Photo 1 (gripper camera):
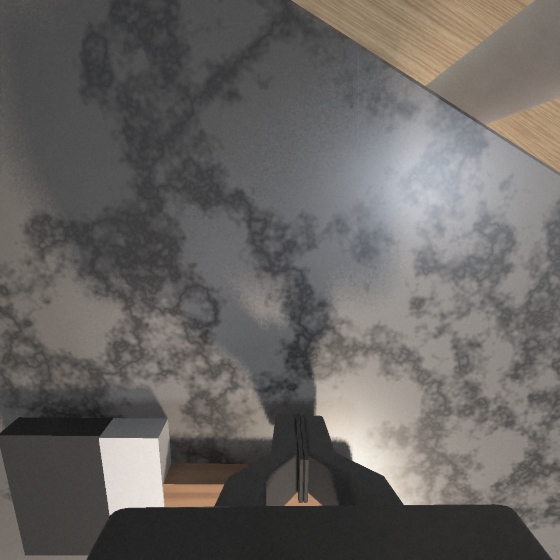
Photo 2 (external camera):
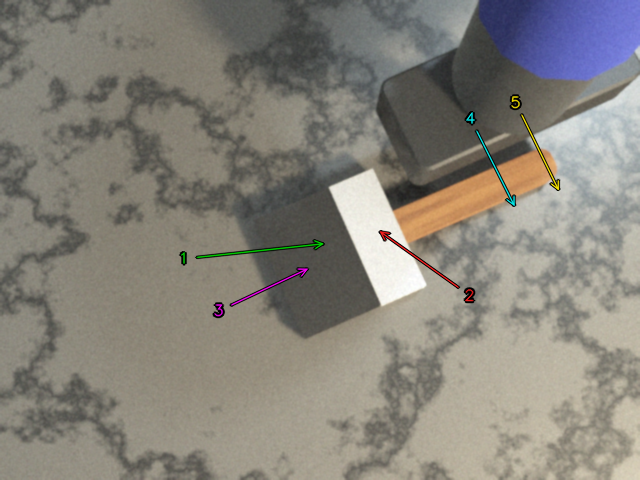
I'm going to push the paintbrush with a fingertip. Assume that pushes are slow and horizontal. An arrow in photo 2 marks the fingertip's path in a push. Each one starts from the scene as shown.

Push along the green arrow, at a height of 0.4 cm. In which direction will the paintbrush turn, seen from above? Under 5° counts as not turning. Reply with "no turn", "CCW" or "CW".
no turn

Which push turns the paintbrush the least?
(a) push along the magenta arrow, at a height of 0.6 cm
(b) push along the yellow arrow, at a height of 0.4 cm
(a)
